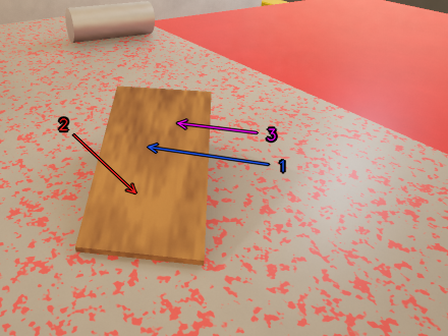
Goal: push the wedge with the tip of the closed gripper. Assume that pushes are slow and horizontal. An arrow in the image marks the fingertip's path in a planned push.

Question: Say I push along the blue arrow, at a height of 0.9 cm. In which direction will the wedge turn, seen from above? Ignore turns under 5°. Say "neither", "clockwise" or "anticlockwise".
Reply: anticlockwise
